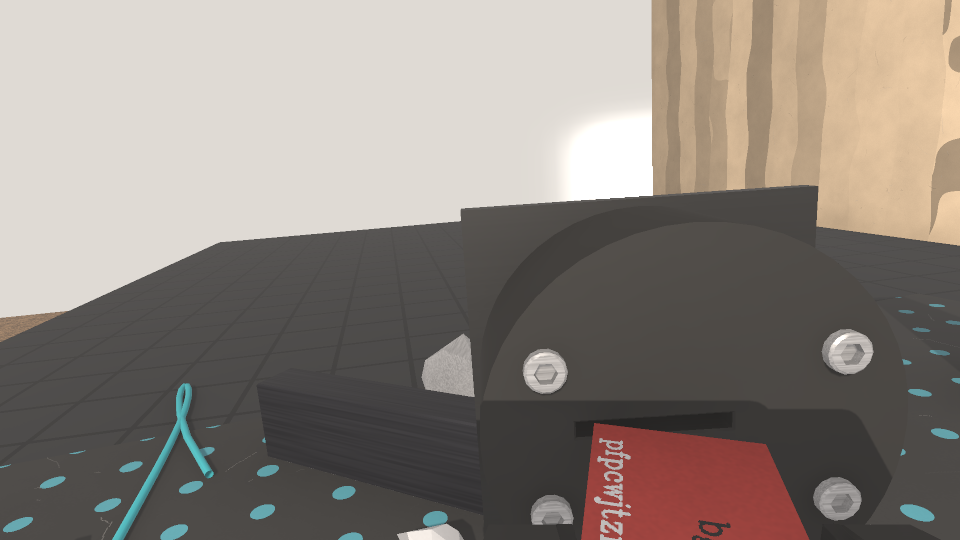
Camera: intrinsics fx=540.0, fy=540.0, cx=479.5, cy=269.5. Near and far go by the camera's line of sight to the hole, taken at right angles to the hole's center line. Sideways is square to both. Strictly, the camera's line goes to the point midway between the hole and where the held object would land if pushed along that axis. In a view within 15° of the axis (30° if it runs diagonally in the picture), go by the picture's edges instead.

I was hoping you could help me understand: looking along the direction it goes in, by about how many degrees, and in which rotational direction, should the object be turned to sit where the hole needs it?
4° counterclockwise

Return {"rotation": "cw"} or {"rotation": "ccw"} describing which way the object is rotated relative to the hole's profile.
{"rotation": "cw"}

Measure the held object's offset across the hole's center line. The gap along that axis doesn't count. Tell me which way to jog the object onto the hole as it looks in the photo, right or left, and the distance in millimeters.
Left, 1.6 millimeters

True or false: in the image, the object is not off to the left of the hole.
True

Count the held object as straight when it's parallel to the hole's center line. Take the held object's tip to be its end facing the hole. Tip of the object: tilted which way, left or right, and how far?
13° to the right
